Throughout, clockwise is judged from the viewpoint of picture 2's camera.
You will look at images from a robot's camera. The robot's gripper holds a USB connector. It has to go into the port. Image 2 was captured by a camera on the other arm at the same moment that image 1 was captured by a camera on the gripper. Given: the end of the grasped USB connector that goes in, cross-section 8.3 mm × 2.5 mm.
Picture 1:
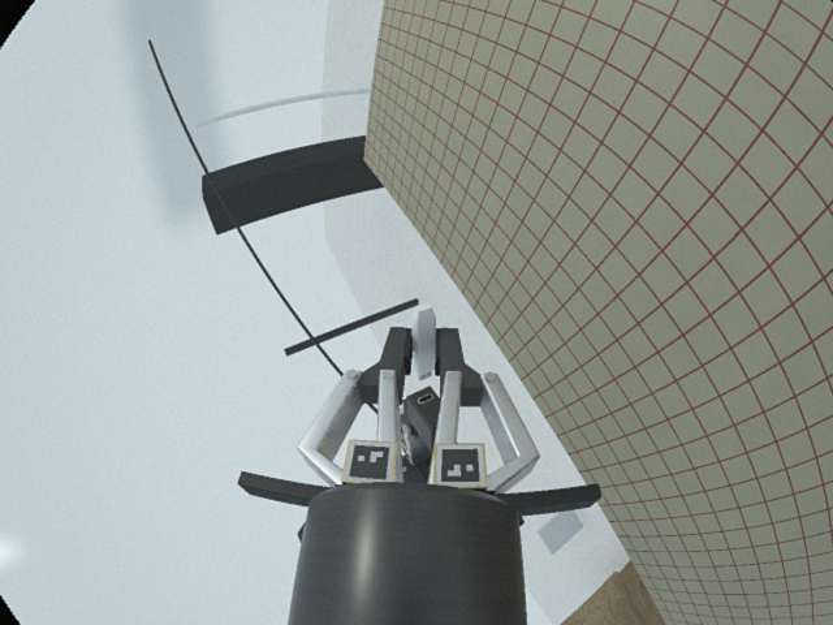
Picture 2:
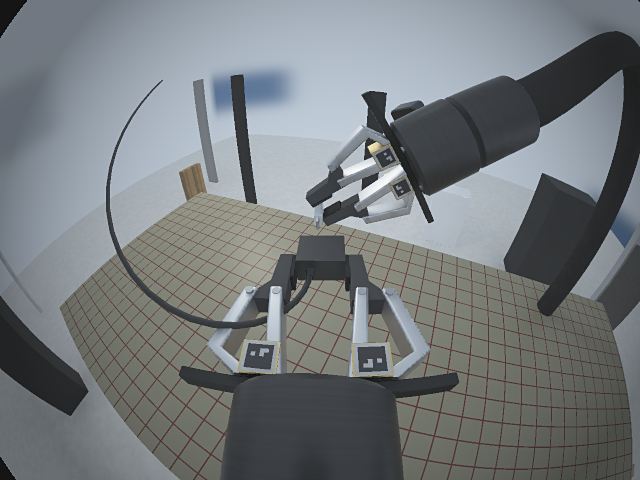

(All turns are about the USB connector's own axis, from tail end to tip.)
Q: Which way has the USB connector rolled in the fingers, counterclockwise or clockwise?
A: Clockwise
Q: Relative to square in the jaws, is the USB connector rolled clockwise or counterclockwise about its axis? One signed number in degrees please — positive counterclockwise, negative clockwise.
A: -31
